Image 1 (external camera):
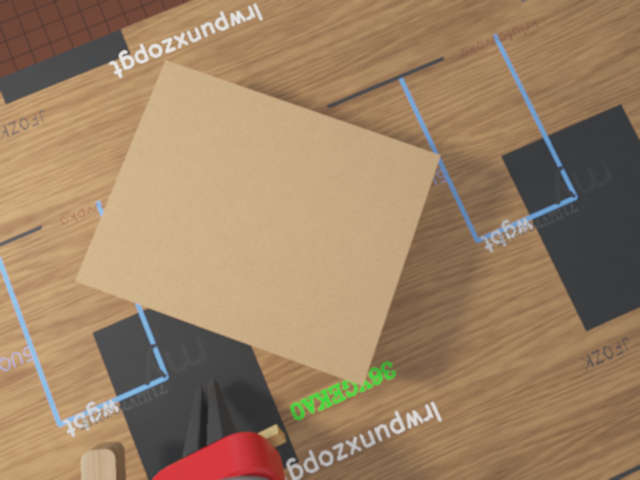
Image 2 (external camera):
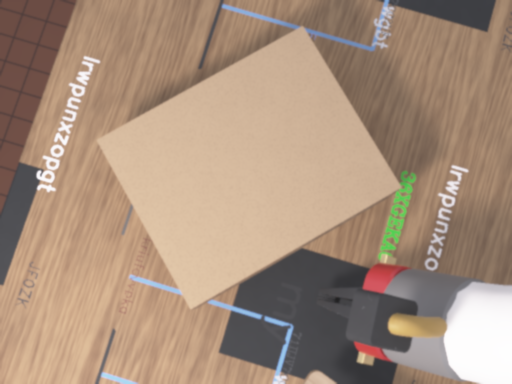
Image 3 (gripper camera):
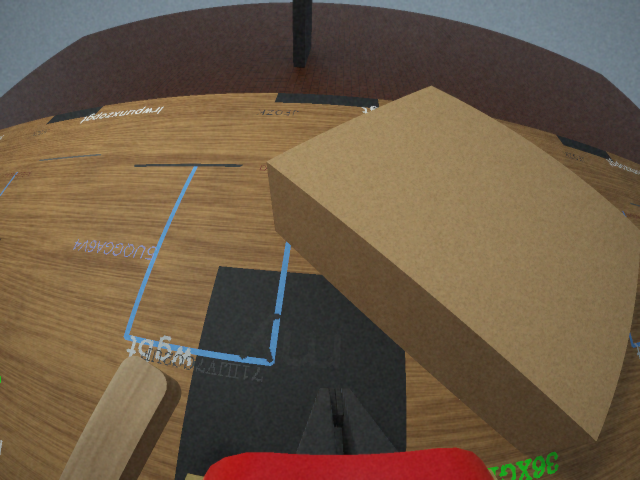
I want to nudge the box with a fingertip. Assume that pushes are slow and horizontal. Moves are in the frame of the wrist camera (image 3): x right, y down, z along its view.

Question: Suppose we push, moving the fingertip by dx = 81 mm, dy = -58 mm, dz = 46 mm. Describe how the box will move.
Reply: It slides along with almost no turn.
